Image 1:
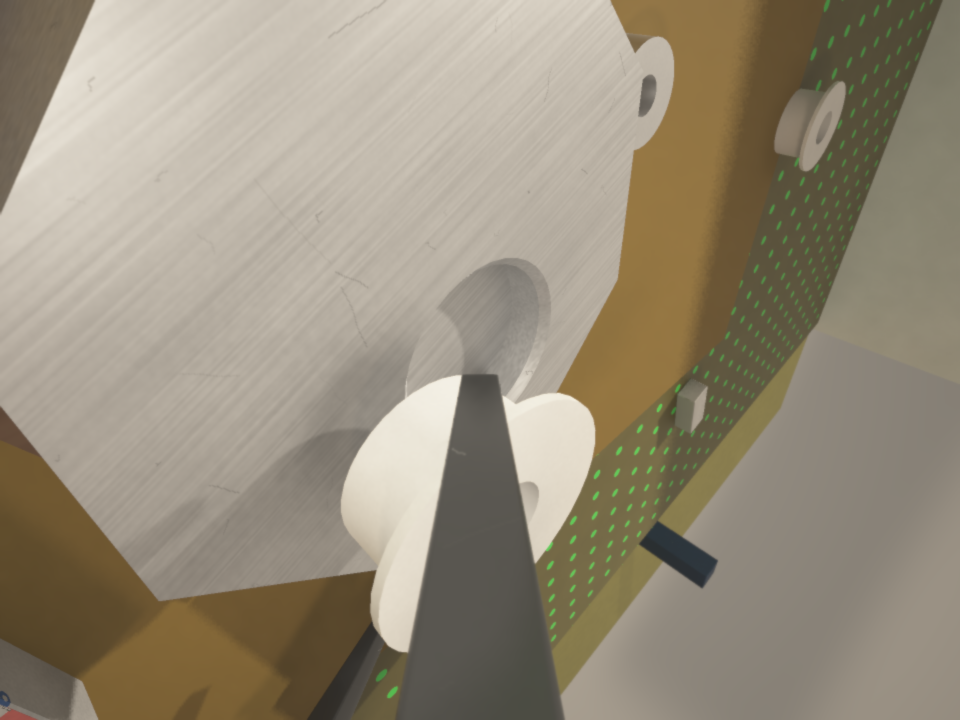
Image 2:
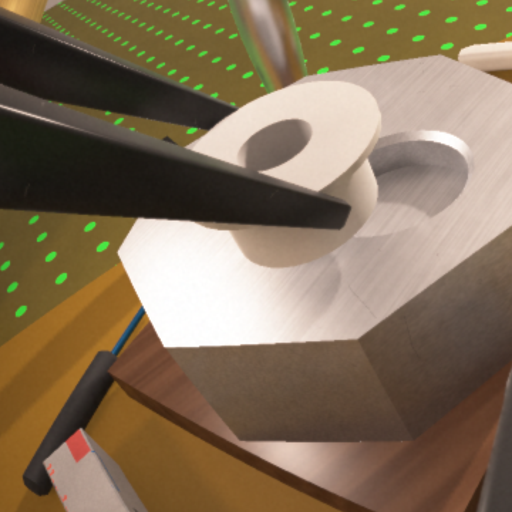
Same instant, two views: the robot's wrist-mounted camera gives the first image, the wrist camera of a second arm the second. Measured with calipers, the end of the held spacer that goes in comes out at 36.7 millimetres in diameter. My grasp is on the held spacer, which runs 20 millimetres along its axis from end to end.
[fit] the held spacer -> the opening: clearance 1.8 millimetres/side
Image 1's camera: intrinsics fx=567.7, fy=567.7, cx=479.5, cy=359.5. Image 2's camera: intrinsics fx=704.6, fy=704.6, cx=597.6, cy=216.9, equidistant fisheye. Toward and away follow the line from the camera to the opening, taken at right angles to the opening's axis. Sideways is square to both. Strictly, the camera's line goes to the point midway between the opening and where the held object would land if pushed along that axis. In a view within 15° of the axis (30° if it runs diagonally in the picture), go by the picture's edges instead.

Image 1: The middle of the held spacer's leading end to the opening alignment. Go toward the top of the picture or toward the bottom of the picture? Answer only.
up
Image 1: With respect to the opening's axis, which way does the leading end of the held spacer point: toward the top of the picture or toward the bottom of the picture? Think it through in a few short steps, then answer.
Leading end at [426, 461]
10 mm back along its center line: [462, 493]
If it were straight, that would be at [463, 491]
The difference has a component of 2.5 px toward the bottom of the picture
At about 5.73 px/mm, that's 2.5 / 5.73 = 0.4 mm
Its tail end leans asin(0.4 / 10) = 2° that way, so its leading end points toward the top of the picture
=> up
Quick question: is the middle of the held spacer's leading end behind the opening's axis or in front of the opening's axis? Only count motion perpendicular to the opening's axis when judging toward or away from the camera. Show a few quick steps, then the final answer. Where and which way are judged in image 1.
Image 1: leading end at [426, 461], opening at [485, 356]
Image 2: leading end at [305, 210], opening at [392, 178]
Let g be the gap along the axis, d the offset away from image 1's camera, and s the offset downward in image 1
s ≈ 23.9 mm
In image 1 it looks 0.4 mm out along the axis: 0.83 g + 0.55 d - 0.07 s = 0.4
In image 2 it looks 0.1 mm out along the axis: 0.83 g - 0.31 d - 0.46 s = 0.1
Solving: g = 9.4 mm, d = -10.5 mm
=> in front
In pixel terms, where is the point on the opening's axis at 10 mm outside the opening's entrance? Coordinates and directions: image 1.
[520, 377]
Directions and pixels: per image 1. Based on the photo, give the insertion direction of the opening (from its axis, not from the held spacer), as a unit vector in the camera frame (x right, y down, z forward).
[-0.71, -0.42, 0.56]
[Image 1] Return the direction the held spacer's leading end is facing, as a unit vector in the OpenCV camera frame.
[-0.69, -0.46, 0.56]
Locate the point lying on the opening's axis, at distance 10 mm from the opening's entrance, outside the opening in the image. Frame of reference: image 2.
[381, 147]
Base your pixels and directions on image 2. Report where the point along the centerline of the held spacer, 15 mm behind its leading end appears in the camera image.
[281, 161]
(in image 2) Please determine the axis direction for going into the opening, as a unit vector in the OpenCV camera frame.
[0.10, 0.75, 0.65]
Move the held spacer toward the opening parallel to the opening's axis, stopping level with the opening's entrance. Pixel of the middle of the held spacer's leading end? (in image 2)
[319, 239]
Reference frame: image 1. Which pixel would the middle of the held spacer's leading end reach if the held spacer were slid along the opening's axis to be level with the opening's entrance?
[395, 436]
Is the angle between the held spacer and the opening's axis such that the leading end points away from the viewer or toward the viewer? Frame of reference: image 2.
away
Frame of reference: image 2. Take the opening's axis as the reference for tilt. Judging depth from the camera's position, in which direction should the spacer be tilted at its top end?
Away from the camera's position
